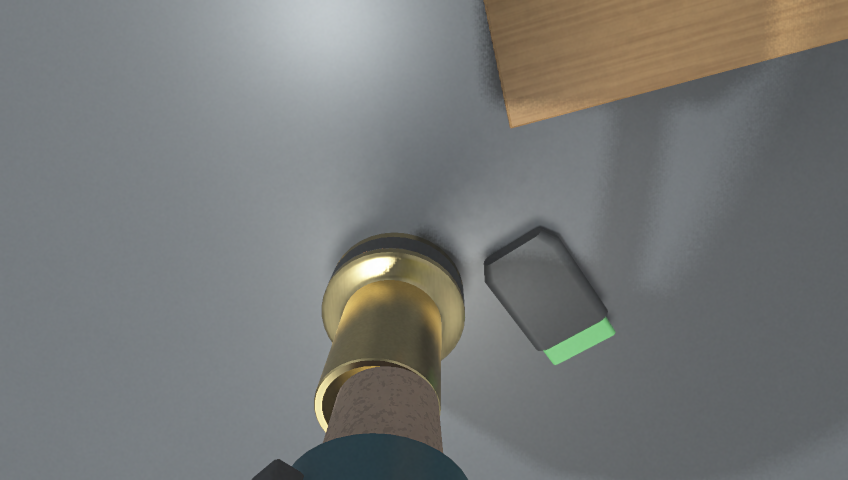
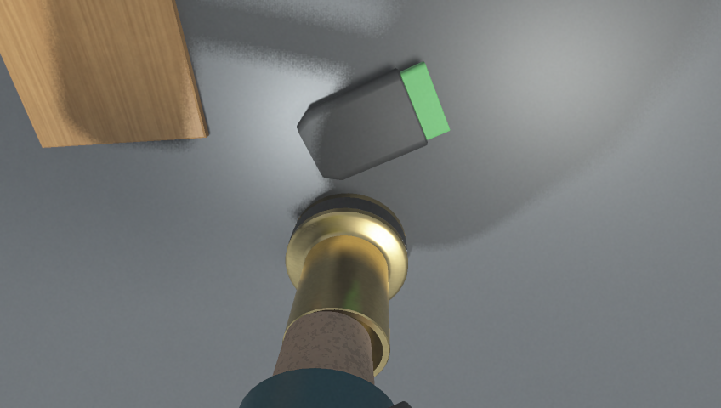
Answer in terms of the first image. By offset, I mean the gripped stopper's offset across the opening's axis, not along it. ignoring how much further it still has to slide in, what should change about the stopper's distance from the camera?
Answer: make it farther

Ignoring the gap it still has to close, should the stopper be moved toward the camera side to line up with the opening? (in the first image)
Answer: No

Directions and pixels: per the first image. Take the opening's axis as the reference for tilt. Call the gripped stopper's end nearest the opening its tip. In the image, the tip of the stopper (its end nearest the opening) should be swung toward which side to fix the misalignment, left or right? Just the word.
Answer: right

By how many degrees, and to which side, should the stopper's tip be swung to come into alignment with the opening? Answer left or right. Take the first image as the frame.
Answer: 2 degrees, right

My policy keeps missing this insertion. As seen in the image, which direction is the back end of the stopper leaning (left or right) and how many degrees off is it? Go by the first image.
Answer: Right, 2 degrees

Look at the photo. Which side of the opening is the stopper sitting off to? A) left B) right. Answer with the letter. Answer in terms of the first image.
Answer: B
